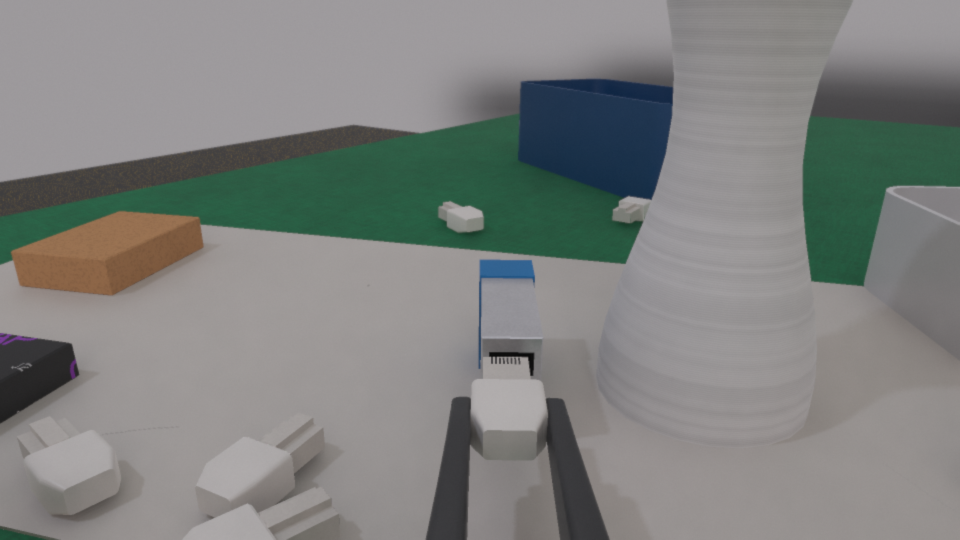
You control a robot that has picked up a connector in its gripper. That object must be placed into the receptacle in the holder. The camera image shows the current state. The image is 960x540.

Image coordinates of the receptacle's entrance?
(511, 364)
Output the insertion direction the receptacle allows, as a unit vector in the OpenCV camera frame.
[0.01, -0.36, 0.93]
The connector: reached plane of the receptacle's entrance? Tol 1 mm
no
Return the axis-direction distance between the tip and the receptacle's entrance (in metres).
0.0065 m
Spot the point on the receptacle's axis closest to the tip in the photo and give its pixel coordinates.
(512, 376)
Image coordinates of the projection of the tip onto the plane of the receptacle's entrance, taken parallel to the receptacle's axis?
(504, 355)
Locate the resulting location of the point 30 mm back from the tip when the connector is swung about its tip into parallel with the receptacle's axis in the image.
(509, 436)
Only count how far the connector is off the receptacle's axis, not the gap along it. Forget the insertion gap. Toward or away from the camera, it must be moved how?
Away from the camera
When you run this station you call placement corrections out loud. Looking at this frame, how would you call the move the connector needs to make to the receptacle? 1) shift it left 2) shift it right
2
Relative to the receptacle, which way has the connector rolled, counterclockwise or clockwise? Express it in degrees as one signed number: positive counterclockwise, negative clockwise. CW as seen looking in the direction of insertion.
0
